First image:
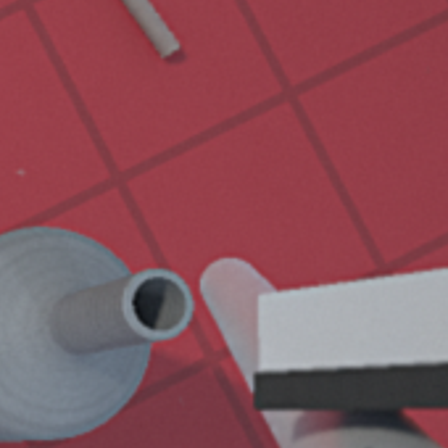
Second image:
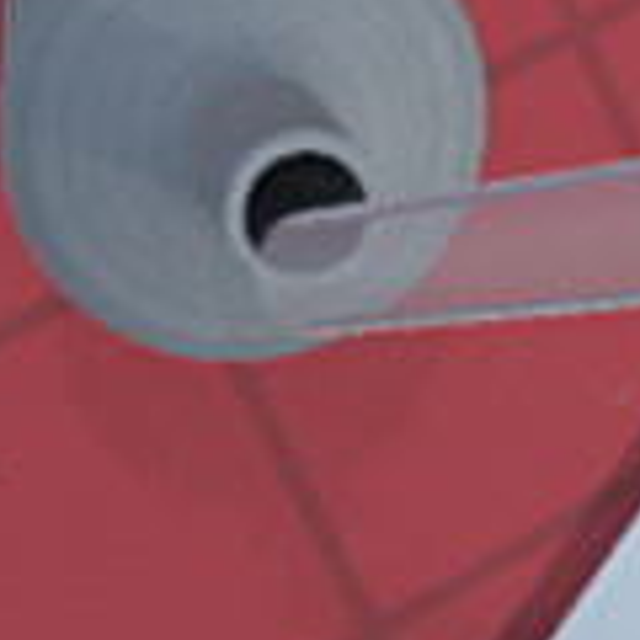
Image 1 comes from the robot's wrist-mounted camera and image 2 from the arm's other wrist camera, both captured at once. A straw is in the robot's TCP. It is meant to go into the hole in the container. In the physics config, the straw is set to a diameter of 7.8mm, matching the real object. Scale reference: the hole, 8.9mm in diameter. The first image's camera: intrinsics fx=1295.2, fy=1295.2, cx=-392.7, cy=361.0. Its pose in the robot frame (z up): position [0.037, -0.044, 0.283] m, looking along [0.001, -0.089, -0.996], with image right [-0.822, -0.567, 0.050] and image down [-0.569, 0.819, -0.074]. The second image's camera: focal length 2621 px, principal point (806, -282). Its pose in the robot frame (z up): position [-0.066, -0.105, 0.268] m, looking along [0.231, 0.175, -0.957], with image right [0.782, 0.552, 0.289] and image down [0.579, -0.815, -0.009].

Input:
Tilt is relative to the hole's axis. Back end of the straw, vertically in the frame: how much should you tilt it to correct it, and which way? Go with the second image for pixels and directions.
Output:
12°, down
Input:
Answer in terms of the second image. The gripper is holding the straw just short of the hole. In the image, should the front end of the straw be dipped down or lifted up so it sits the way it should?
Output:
up
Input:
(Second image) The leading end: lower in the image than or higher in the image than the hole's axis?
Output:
lower
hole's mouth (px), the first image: (159, 304)
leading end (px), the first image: (229, 284)
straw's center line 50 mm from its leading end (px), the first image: (261, 327)
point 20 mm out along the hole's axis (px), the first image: (223, 287)
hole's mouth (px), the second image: (305, 212)
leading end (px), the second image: (310, 274)
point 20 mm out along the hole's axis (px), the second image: (338, 266)
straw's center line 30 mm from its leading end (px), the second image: (587, 238)
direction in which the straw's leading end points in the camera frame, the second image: [-0.65, 0.22, 0.72]
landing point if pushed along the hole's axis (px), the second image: (282, 223)
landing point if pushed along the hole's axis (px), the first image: (168, 299)
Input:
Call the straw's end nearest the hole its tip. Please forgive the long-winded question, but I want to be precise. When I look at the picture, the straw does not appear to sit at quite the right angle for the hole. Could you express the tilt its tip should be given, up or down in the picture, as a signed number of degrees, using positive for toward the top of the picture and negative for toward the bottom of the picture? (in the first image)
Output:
-6°
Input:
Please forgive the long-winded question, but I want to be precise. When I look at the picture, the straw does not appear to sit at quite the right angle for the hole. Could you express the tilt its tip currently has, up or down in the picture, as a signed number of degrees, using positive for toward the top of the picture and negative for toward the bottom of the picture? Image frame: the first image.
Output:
+6°
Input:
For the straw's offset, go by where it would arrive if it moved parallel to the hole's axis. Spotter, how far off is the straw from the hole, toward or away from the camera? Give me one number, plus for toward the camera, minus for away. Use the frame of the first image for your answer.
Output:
-1.8 mm
